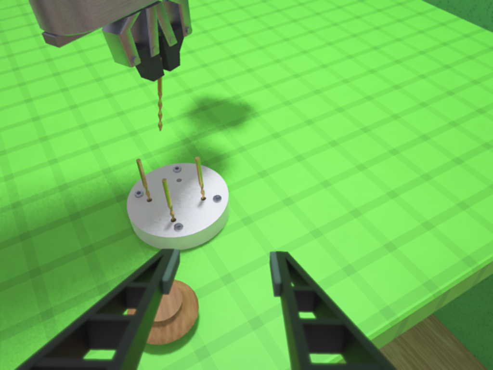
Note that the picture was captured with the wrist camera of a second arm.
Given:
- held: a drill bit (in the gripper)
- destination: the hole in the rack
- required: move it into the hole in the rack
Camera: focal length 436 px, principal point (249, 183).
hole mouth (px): (179, 180)
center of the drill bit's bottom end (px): (160, 130)
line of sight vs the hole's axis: 46°
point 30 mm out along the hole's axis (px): (173, 149)
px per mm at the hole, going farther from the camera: 0.9
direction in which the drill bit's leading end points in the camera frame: [-0.11, 0.82, 0.56]
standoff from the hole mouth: 42.7 mm
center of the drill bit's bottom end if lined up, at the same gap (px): (170, 135)
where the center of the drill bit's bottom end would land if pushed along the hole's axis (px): (169, 174)
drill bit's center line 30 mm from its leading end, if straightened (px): (152, 93)

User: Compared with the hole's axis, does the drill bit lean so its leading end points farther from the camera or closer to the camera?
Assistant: closer

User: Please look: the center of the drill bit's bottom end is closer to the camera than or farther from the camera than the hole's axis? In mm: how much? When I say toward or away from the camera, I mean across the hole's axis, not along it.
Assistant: farther, 8.0 mm

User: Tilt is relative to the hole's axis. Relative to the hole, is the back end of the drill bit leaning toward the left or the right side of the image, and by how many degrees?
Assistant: Toward the right side, 10 degrees

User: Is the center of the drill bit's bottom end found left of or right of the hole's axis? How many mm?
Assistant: left, 5.9 mm

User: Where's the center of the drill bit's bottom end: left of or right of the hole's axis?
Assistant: left
